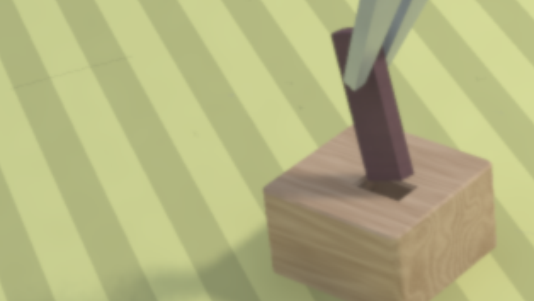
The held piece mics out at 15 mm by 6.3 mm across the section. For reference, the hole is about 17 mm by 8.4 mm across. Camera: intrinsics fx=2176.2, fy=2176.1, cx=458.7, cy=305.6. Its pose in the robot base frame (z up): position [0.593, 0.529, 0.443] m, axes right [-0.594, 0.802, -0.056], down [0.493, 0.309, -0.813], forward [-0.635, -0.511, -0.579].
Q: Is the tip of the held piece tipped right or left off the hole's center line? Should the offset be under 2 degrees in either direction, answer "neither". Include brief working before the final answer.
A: Tip at [390, 177]
30 mm back along its center line: [368, 88]
If it were straight, that would be at [383, 96]
The difference has a component of 14.5 px left
At about 3.18 px/mm, that's 14.5 / 3.18 = 4.6 mm
Its upper end leans asin(4.6 / 30) = 9° that way, so its tip points right
So: right
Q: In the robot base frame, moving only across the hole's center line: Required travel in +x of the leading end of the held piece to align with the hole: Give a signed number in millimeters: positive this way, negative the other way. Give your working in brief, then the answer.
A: Move right ≈ -2.1 mm, along [-0.65, 0.76, 0.00]
Move away from the camera ≈ -0.3 mm, along [-0.76, -0.65, 0.00]
x: -2.1 × -0.65 + -0.3 × -0.76 = 1.6 mm
So: 1.6
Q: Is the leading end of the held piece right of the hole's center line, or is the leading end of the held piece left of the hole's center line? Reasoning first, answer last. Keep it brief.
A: Tip at [390, 177], hole at [385, 185]
Gap along the axis ≈ 2.6 mm
Pushed straight in, it lands at [391, 184]
Its miss has a component of 6.5 px right
Scale that way ≈ 3.12 px/mm
Offset = 6.5 / 3.12 = 2.1 mm
So: right
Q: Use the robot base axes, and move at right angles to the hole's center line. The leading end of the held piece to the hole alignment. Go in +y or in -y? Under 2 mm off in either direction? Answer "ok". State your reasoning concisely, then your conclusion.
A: Move right ≈ -2.1 mm, along [-0.65, 0.76, 0.00]
Move away from the camera ≈ -0.3 mm, along [-0.76, -0.65, 0.00]
y: -2.1 × 0.76 + -0.3 × -0.65 = -1.4 mm
So: ok
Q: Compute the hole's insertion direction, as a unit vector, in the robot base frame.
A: [0.00, 0.00, -1.00]
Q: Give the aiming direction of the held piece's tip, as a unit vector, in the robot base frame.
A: [0.11, 0.30, -0.95]
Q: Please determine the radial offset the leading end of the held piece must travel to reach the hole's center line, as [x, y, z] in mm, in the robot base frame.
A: [1.6, -1.4, 0.0]
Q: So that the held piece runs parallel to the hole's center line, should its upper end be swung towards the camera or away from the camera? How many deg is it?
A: towards, 17 degrees
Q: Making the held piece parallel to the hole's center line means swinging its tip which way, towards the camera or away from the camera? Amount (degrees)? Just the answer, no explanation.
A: away, 17 degrees
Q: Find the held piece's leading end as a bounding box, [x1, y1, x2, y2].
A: [367, 174, 414, 181]
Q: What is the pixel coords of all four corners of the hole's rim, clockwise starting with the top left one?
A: [356, 184], [372, 172], [413, 187], [398, 199]
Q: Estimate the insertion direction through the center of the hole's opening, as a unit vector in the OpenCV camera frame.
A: [0.06, 0.81, 0.58]
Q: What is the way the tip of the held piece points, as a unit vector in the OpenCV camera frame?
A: [0.23, 0.92, 0.32]
